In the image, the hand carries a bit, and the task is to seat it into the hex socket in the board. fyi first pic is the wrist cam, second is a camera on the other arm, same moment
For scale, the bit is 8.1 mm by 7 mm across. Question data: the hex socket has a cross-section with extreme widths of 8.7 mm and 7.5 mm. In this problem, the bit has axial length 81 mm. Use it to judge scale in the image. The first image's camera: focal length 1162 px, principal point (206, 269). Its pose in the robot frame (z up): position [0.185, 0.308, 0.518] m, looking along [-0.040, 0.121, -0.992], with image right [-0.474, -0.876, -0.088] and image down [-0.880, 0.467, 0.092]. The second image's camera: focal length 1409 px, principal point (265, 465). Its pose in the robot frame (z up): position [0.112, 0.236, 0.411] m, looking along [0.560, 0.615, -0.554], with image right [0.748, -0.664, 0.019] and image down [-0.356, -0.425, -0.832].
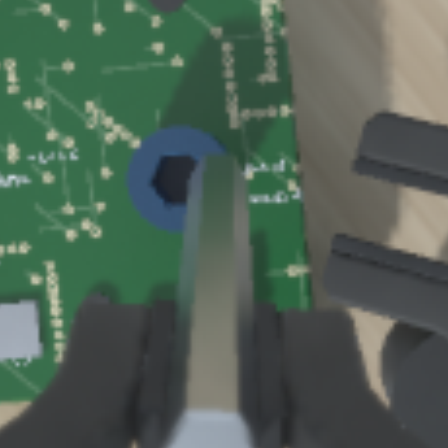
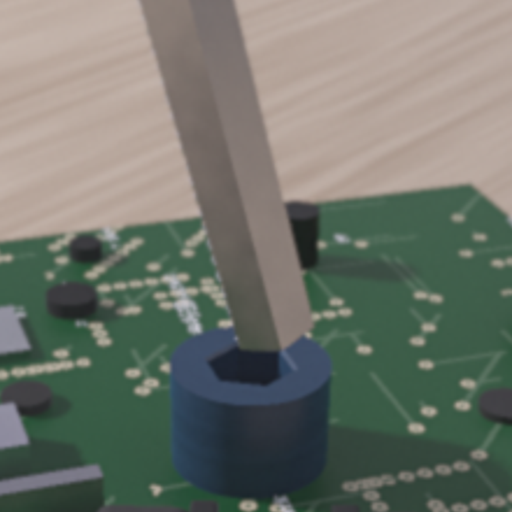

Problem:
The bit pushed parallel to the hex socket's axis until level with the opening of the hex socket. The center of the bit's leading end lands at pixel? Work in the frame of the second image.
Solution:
(272, 395)

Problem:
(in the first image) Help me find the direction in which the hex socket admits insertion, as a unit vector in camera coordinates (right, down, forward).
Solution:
[0.09, -0.09, 0.99]

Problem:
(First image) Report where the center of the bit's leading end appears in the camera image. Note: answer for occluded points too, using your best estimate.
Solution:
(218, 176)

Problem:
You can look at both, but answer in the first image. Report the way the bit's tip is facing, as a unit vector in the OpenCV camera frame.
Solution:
[0.02, -0.35, 0.94]

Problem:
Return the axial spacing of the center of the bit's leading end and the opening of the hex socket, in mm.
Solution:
7.0 mm

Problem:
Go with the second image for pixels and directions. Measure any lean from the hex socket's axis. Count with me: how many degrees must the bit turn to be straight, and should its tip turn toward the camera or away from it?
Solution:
7 degrees, toward the camera.

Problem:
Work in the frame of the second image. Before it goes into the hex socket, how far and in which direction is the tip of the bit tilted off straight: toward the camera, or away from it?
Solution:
7° away from the camera

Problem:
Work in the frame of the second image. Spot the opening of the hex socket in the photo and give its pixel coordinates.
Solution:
(250, 363)

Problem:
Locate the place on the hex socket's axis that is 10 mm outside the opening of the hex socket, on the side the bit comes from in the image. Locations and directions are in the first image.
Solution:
(171, 180)

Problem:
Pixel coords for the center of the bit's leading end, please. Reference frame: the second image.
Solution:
(273, 330)

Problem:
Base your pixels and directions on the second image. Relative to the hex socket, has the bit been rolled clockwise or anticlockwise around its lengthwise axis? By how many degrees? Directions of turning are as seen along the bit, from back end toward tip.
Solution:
Clockwise, 8 deg

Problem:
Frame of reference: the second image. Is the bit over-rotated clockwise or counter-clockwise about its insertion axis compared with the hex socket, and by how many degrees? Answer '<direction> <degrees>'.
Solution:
clockwise 8

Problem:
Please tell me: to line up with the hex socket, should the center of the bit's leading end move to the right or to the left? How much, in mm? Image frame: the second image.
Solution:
Left, 2.1 mm

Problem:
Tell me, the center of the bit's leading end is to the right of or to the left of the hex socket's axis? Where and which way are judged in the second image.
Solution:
Right

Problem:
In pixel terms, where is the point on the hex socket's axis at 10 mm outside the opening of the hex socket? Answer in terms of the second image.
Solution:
(252, 270)

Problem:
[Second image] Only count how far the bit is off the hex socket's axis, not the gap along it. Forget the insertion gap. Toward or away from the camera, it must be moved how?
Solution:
Away from the camera

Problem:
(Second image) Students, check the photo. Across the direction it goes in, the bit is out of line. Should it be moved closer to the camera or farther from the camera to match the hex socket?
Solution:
Farther

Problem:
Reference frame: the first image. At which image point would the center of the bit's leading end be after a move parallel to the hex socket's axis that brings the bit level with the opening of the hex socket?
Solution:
(222, 175)

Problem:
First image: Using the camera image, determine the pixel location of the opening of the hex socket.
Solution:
(179, 179)

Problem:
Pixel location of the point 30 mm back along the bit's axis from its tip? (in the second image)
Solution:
(191, 24)

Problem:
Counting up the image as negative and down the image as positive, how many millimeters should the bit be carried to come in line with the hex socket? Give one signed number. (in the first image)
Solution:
+0.6 mm

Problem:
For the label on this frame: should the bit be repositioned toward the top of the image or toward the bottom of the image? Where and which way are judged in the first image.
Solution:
Bottom
